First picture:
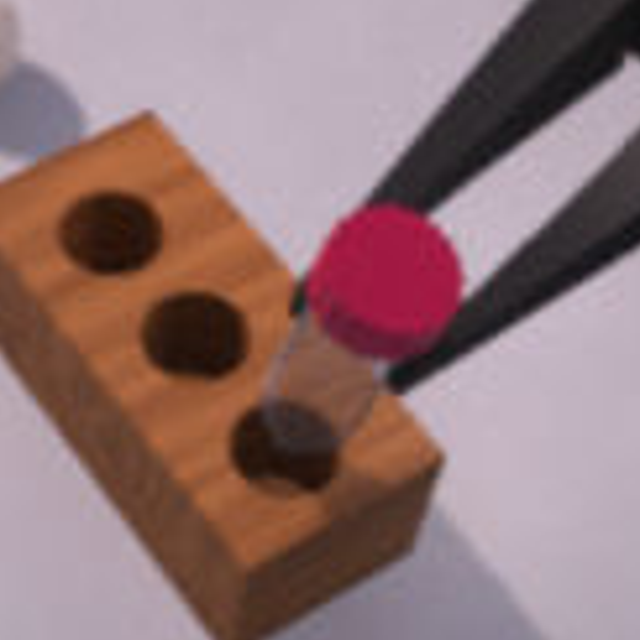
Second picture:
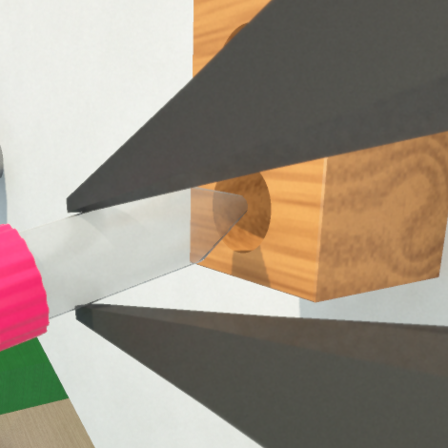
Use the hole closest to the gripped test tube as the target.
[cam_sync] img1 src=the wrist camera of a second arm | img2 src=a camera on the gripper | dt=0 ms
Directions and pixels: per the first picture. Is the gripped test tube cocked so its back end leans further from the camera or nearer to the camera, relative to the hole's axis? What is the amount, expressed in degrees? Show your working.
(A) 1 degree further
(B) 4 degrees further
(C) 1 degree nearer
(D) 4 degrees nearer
If it were straight, the gripped test tube would be seen about 32° from end-on
It's seen about 28° from end-on
Its back end leans 32 - 28 = 4° nearer to the camera, so its tip points further from the camera
=> D
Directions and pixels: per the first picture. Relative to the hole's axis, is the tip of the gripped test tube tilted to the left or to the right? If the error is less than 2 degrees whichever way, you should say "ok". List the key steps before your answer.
Tip at (287, 440)
50 mm back along its center line: (364, 317)
If it were straight, that would be at (321, 284)
The difference has a component of 49.2 px to the right
At about 6.16 px/mm, that's 49.2 / 6.16 = 8.0 mm
Its back end leans asin(8.0 / 50) = 9° that way, so its tip points to the left
=> left
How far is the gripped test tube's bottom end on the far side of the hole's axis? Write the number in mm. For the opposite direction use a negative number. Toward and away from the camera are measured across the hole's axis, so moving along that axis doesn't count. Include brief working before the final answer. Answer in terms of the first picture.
The first picture: tip at (287, 440), hole at (285, 448)
The second picture: tip at (240, 204), hole at (239, 208)
Let g be the gap along the axis, d the offset away from the first picture's camera, and s the offset to the right in the first picture
s ≈ 0.0 mm
In the first picture it looks 1.5 mm out along the axis: 0.52 g + 0.85 d = 1.5
In the second picture it looks -0.3 mm out along the axis: 0.78 g - 0.52 d - 0.35 s = -0.3
Solving: g = 0.6 mm, d = 1.4 mm
=> 1.4
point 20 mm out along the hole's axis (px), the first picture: (298, 391)
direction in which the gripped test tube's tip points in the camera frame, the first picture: [-0.13, 0.35, 0.93]
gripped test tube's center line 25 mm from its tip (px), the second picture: (154, 234)
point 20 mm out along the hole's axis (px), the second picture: (168, 215)
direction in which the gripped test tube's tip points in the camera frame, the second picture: [0.86, -0.33, 0.39]
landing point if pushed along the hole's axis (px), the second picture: (242, 204)
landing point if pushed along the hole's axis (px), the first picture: (287, 442)
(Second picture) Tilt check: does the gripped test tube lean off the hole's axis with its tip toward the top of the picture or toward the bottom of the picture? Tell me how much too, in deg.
up, 10 degrees
